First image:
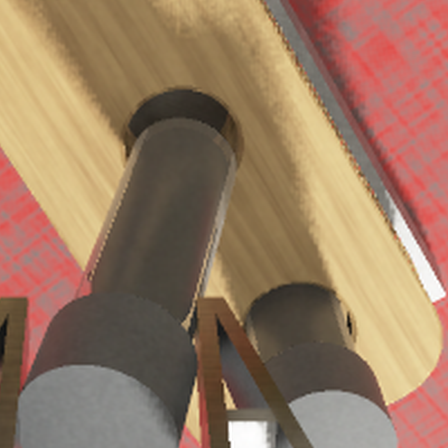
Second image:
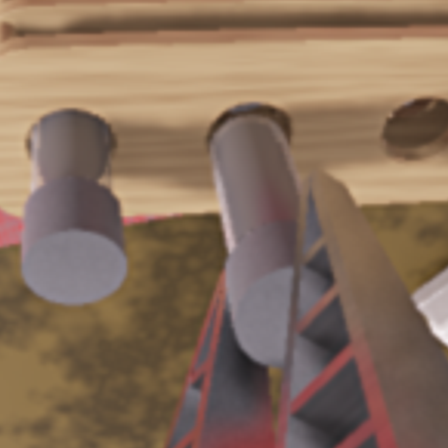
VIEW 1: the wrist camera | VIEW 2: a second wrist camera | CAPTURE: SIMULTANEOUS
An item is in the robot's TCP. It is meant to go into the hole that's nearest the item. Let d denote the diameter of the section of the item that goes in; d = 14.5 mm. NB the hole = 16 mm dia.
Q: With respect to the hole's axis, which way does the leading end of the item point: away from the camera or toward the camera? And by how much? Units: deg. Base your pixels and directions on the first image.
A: 8 deg toward

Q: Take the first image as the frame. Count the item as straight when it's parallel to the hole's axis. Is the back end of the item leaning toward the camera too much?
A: No

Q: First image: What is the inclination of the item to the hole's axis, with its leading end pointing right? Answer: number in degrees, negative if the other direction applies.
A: 13

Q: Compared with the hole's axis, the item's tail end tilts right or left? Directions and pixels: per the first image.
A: left
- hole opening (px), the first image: (181, 146)
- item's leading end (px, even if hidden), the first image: (184, 161)
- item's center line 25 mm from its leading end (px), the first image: (151, 261)
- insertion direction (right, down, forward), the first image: [0.00, -0.37, 0.93]
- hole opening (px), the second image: (250, 138)
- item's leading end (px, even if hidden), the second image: (248, 148)
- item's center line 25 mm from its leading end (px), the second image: (265, 210)
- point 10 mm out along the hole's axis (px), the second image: (258, 172)
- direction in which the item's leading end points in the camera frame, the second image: [-0.14, -0.41, 0.90]
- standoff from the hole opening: 3 mm
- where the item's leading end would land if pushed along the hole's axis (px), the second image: (245, 137)
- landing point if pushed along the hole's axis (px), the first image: (183, 153)
